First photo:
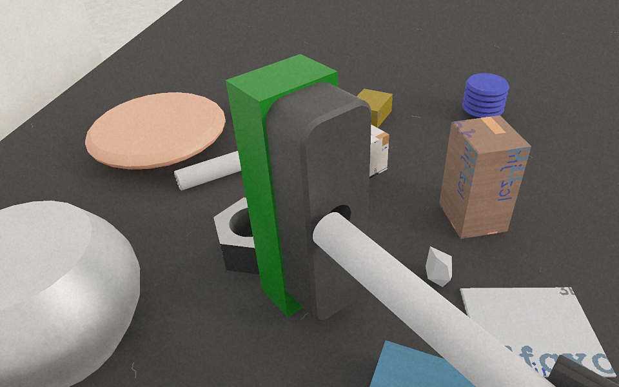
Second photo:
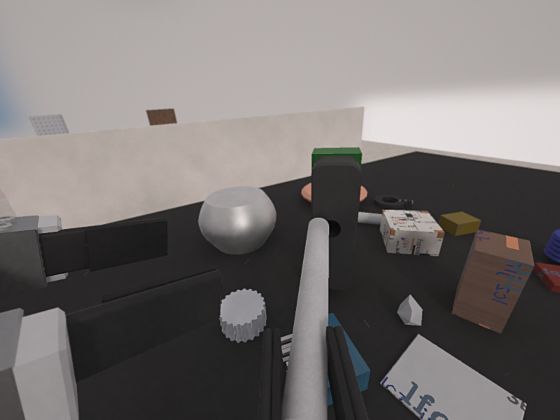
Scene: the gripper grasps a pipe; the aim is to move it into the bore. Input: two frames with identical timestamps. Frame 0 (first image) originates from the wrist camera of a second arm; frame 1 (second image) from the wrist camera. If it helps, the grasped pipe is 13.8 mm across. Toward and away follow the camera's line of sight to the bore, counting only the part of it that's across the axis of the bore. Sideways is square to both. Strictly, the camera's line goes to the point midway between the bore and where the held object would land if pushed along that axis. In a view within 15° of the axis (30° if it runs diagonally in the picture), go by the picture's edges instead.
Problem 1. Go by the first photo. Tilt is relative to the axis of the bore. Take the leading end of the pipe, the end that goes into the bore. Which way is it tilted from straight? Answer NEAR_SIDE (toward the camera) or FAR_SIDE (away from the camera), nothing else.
NEAR_SIDE
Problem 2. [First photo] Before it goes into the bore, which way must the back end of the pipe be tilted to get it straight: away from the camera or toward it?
The back end must be tilted 3° toward the camera.
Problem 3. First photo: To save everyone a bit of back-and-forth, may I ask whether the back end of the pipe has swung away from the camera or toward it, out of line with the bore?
Away
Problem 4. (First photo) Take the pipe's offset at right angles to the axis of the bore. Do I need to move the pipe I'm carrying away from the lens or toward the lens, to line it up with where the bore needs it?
I need to move it away from the lens.
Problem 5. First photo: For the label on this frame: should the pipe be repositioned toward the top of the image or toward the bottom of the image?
Top
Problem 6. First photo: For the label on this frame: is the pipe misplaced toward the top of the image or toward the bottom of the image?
Bottom
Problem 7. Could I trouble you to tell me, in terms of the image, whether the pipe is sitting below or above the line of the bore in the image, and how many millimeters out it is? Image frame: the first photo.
Below, 4.3 mm
